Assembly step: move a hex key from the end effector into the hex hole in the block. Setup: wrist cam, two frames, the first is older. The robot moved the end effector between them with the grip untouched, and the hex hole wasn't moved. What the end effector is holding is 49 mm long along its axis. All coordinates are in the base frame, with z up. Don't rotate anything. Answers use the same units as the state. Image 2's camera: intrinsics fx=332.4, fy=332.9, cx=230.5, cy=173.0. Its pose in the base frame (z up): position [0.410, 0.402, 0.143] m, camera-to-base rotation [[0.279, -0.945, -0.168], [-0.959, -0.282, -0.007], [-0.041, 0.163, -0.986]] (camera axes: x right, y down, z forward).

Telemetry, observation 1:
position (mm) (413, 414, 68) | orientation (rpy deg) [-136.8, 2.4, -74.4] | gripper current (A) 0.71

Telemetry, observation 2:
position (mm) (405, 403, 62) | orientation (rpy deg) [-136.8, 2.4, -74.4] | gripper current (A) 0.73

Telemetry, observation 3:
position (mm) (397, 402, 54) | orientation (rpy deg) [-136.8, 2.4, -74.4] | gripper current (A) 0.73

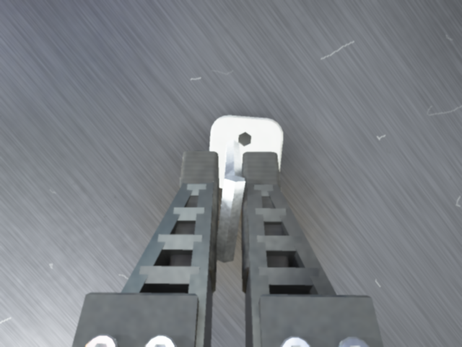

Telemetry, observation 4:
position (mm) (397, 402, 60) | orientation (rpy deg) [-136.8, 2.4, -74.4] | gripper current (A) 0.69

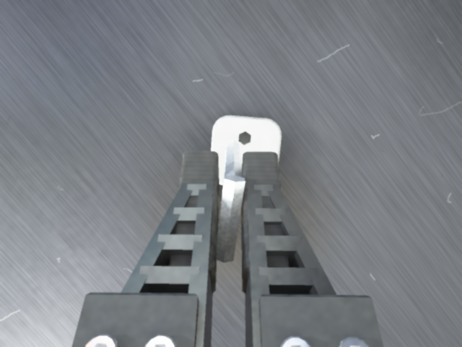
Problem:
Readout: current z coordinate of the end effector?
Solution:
60

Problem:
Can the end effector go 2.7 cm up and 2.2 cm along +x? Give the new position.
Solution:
(419, 402, 87)
